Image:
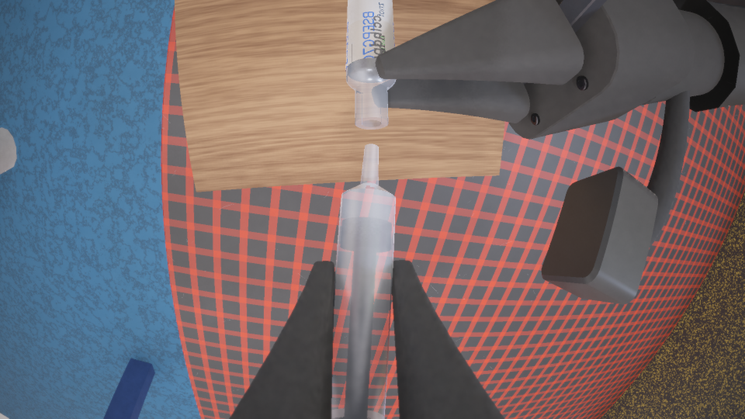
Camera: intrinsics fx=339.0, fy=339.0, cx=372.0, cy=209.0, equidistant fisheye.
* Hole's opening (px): x=371, y=123
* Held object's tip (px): x=371, y=147
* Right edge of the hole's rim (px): x=381, y=123
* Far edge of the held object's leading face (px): x=371, y=150
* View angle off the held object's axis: 63.4°
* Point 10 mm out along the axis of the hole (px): x=372, y=154
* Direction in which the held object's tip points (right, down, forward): [0.06, -0.96, 0.28]
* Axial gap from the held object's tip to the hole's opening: 12.7 mm
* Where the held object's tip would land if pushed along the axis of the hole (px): x=371, y=102

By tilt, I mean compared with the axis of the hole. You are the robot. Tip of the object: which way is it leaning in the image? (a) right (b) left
a

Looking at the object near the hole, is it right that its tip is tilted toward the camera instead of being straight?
No

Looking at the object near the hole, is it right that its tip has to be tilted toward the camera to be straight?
Yes

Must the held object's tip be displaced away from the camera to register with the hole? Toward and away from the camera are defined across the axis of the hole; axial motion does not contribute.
Yes

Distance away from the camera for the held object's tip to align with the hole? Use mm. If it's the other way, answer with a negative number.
15.3
